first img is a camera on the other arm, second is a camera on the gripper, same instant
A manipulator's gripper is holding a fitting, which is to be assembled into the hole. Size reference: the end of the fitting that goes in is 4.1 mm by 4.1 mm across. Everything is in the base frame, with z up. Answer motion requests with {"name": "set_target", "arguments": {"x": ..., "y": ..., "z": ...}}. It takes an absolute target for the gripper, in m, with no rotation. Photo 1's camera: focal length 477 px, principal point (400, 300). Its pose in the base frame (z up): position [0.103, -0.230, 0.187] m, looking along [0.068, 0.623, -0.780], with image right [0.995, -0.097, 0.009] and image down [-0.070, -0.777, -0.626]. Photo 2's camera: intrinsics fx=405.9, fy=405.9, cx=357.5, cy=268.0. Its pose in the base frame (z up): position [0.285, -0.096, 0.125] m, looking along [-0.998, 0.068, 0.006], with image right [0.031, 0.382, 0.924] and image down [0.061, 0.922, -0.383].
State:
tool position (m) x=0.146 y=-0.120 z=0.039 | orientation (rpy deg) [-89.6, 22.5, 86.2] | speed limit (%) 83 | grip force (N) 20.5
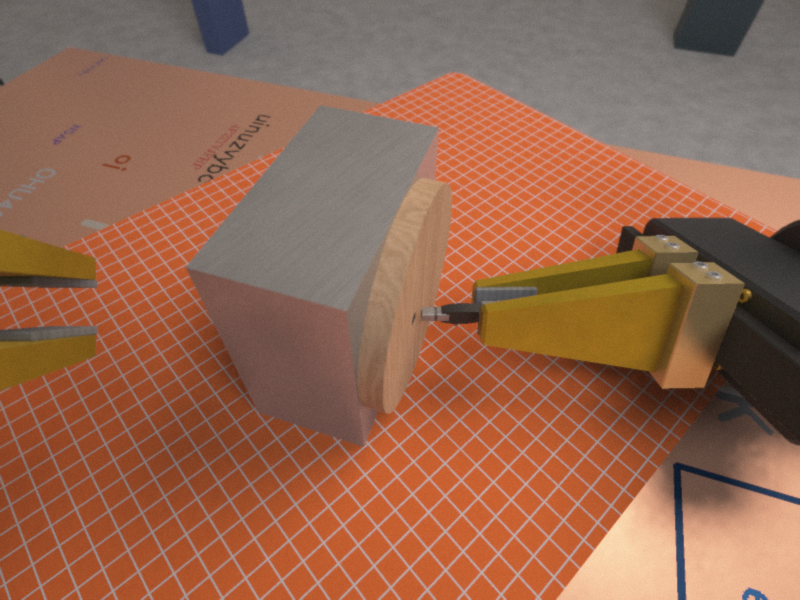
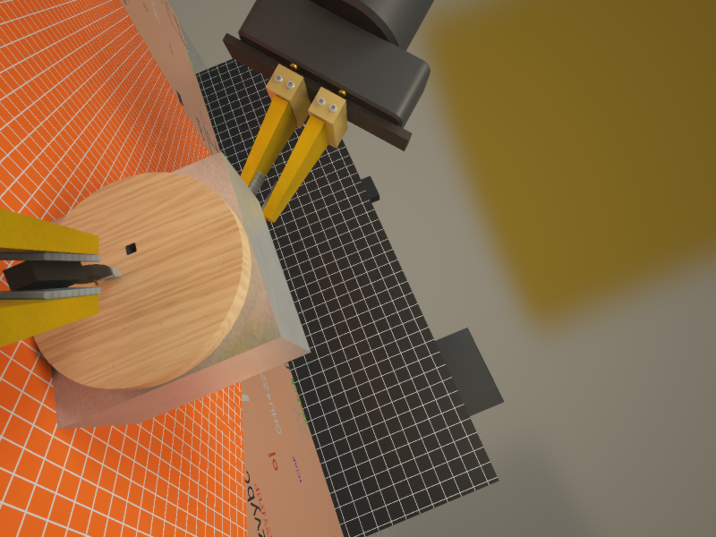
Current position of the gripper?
x=0.146 y=-0.120 z=0.039
